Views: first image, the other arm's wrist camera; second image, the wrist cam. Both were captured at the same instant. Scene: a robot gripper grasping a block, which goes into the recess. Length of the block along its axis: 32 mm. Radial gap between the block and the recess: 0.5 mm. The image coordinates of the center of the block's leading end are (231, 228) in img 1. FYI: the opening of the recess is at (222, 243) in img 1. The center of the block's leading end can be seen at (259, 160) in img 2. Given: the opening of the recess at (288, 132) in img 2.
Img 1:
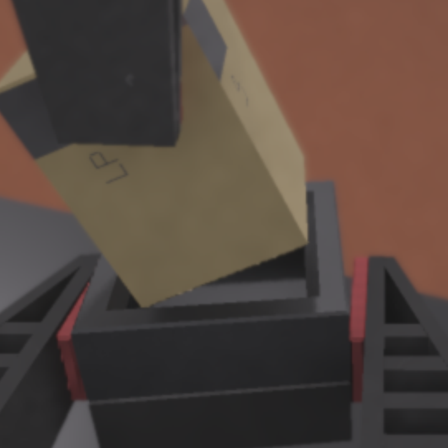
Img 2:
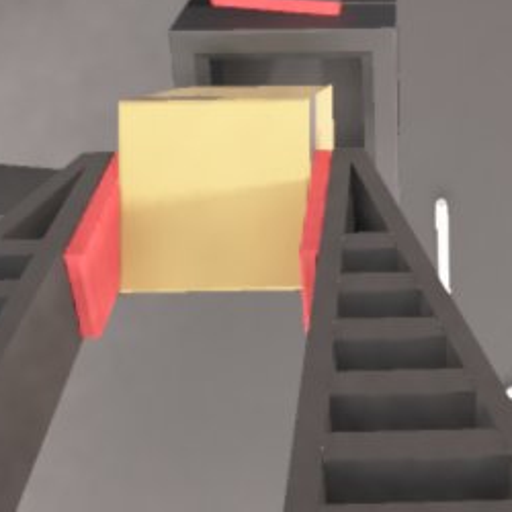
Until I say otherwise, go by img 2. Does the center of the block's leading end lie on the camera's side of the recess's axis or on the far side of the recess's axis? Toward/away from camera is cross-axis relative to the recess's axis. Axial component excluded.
far side
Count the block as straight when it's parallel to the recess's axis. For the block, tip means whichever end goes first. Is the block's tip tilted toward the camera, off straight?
No.
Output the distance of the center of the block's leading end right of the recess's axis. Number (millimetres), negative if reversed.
-3.2
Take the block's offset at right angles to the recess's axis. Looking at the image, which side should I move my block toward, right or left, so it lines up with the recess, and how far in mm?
Right, 3.2 mm
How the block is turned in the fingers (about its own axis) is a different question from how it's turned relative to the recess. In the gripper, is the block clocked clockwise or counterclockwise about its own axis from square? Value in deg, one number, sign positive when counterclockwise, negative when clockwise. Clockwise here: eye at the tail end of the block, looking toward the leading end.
0
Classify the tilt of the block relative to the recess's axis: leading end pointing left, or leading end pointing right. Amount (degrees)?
6 degrees right
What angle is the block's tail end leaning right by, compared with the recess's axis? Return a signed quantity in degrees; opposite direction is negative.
-6
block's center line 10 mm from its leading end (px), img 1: (196, 170)
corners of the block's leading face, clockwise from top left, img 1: (170, 214), (302, 161), (306, 244), (147, 307)
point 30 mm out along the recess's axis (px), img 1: (198, 46)
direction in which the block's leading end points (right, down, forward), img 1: [0.36, 0.80, 0.49]
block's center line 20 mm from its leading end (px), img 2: (233, 180)
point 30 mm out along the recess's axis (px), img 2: (260, 241)
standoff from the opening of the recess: 5.2 mm
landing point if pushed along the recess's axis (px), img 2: (263, 144)
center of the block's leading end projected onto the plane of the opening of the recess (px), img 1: (234, 258)
